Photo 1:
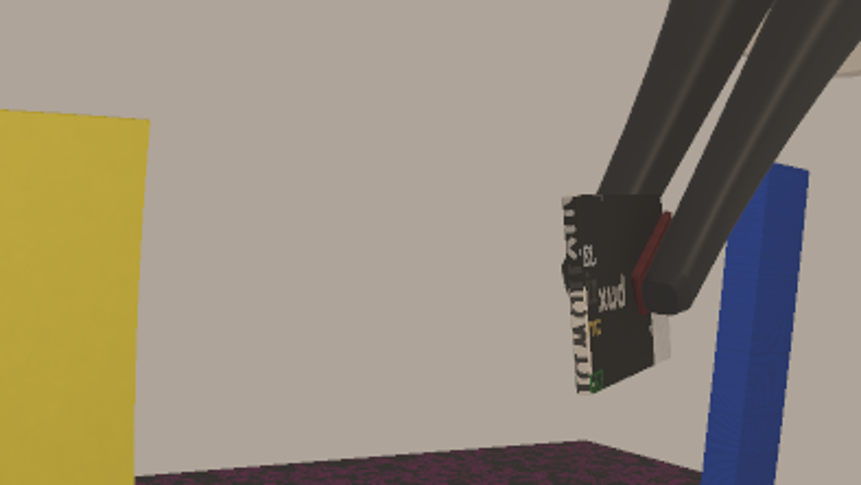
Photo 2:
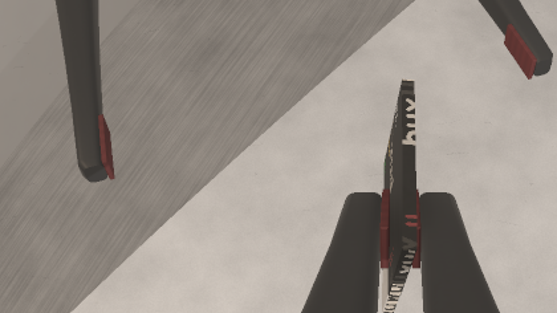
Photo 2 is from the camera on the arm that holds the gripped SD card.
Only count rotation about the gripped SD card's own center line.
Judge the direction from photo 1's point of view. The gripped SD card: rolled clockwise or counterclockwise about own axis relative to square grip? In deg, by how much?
8° counterclockwise

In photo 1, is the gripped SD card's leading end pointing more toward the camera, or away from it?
Toward

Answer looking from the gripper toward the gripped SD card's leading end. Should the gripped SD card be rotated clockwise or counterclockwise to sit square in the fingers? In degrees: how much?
8° counterclockwise

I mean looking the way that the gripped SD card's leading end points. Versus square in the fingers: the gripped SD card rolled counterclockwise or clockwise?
Clockwise

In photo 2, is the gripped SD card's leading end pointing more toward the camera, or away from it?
Away
